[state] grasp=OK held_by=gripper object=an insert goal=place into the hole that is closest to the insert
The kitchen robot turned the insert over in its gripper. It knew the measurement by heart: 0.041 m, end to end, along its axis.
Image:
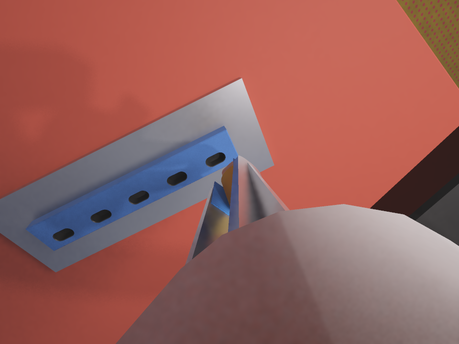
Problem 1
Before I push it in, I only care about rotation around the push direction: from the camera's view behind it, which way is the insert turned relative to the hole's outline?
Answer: Counterclockwise

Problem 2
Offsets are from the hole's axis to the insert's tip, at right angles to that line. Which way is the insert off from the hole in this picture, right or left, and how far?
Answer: Right, 7.4 mm

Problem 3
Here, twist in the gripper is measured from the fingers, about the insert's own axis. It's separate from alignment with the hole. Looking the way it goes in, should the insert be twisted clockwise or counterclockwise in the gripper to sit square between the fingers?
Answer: It should be twisted counterclockwise in the gripper.

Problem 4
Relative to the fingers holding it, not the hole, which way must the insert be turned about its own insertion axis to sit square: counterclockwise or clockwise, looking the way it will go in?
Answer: Counterclockwise

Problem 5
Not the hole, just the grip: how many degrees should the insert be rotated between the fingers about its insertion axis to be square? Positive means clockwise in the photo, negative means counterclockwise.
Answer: -8.5°
